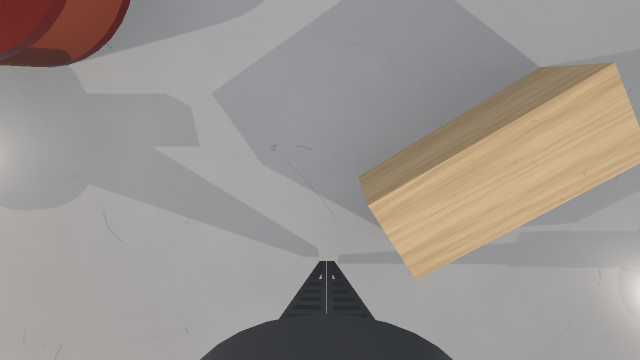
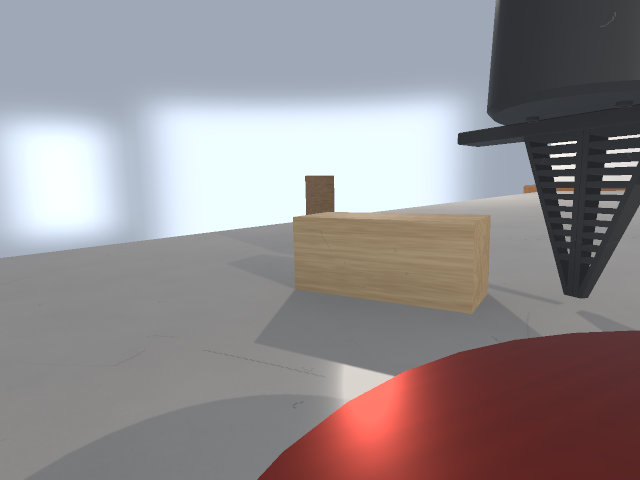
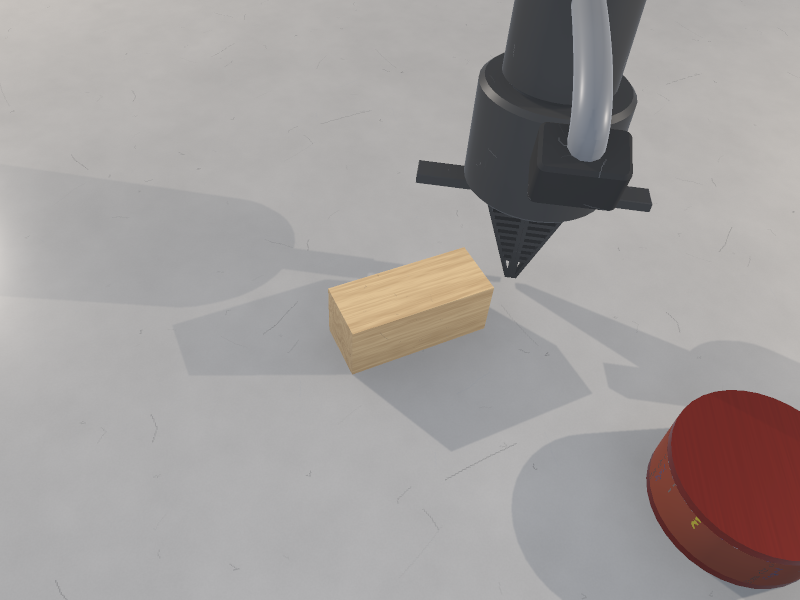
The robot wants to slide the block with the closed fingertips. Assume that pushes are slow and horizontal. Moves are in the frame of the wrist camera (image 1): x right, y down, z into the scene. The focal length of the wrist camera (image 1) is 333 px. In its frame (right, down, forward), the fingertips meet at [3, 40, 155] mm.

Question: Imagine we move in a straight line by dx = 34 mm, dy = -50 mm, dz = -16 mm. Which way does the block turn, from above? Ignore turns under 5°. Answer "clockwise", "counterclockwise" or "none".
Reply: clockwise

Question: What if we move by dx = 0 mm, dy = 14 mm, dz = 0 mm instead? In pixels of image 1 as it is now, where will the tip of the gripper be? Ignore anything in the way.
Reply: [326, 296]
